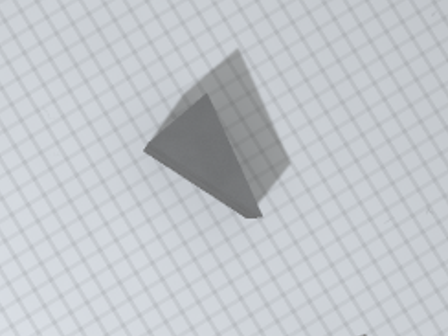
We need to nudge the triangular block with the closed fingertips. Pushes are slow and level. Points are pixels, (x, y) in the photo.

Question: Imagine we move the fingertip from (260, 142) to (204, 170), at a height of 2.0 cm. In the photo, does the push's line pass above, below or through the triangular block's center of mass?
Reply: Below it

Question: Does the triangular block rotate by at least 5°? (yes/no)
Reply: yes
